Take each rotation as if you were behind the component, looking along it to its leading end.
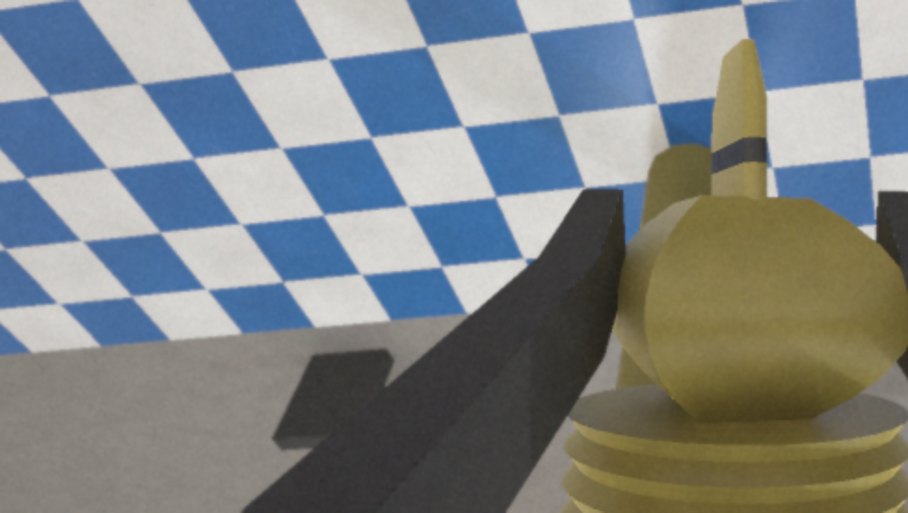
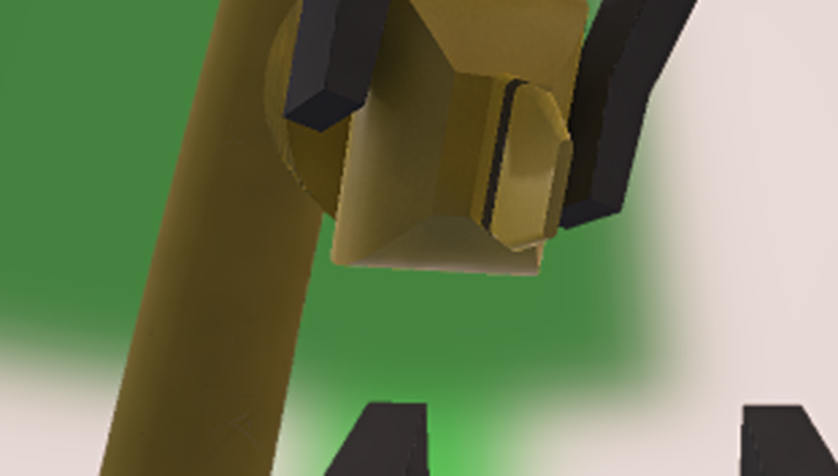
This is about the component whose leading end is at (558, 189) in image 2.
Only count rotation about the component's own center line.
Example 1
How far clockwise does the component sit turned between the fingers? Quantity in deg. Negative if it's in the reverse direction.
15
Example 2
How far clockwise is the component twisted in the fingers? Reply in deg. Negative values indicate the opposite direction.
15
